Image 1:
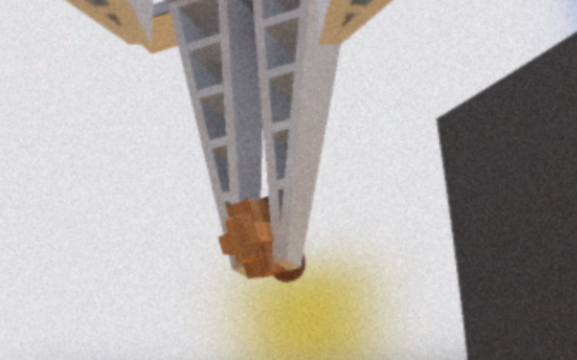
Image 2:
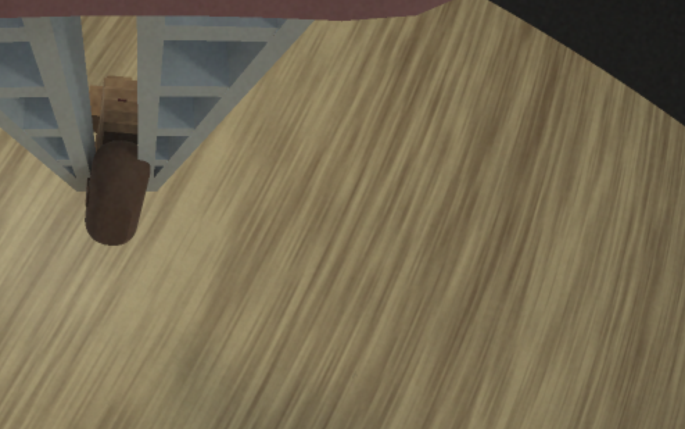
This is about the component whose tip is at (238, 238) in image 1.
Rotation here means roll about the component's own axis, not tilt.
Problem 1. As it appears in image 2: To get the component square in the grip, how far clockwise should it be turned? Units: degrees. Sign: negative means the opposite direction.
-8
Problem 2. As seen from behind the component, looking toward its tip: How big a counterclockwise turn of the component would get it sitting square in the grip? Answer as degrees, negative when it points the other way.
8
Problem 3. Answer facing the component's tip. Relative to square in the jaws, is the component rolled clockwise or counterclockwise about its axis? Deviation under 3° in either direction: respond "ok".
counterclockwise
